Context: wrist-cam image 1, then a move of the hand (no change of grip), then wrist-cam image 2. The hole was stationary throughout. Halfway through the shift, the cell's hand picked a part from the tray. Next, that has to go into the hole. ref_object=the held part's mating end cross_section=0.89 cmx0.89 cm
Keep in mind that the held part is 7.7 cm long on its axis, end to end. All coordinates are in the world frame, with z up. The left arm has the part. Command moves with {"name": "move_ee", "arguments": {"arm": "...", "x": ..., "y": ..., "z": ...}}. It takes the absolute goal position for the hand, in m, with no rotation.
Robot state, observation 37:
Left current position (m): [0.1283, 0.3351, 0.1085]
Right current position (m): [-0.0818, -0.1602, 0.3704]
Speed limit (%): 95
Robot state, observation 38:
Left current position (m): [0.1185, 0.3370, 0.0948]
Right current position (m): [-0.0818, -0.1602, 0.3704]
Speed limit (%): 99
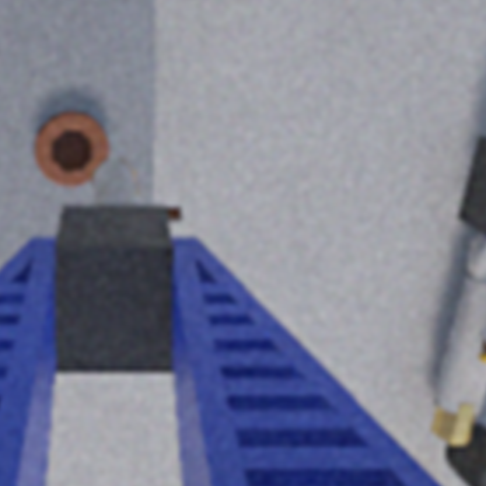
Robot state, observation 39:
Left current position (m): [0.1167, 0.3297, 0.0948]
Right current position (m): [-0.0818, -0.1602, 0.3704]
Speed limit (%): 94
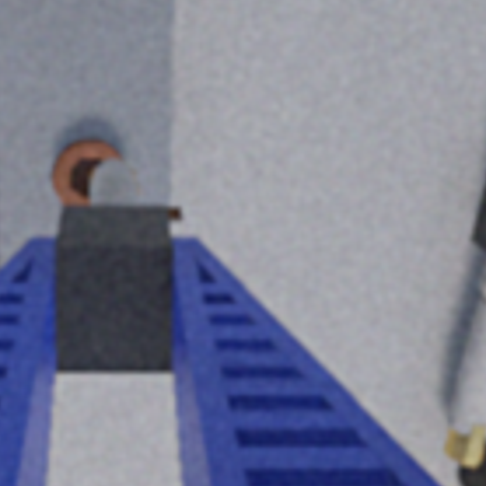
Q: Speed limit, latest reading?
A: 94%
